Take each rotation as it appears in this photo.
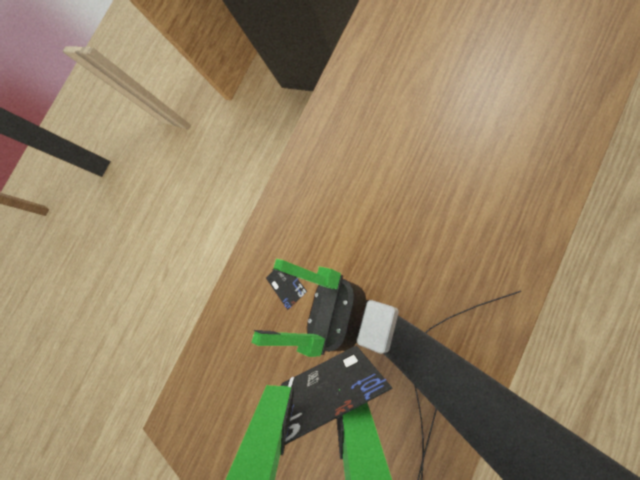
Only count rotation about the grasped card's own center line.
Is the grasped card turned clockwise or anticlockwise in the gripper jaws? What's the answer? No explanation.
anticlockwise
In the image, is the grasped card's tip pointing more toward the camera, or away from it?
away
